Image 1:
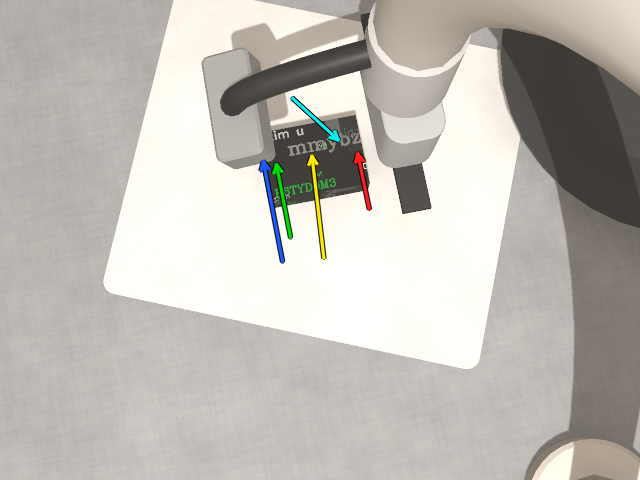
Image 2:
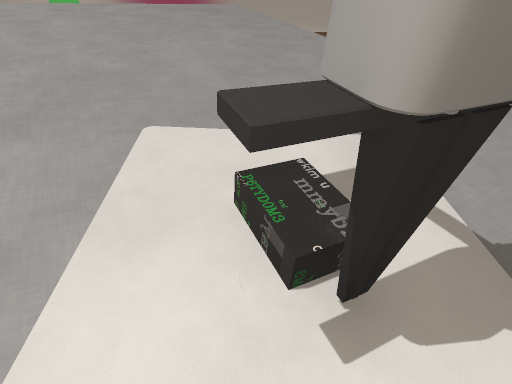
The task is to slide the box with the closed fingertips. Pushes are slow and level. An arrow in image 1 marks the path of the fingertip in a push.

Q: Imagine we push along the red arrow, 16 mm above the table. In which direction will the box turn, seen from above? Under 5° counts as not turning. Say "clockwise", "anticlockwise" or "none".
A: anticlockwise

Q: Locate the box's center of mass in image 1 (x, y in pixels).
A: (312, 162)
